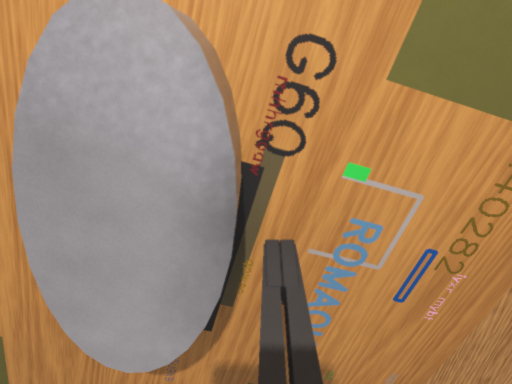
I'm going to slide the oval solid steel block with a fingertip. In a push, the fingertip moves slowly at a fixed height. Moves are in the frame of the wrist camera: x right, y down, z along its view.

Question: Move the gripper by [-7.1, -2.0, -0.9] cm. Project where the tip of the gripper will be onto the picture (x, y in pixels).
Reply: [104, 205]

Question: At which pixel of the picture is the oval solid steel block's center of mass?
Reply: [142, 219]

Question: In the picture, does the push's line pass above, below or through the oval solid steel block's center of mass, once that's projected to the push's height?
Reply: Above it

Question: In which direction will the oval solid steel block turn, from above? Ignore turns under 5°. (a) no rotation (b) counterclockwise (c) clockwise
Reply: b

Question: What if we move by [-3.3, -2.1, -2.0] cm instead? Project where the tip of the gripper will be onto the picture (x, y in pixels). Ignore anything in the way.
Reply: [193, 202]

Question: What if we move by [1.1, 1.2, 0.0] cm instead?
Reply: [303, 276]

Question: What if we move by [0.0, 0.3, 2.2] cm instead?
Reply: [275, 247]

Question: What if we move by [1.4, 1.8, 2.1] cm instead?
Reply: [302, 276]

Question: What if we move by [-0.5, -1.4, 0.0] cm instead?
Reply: [266, 216]
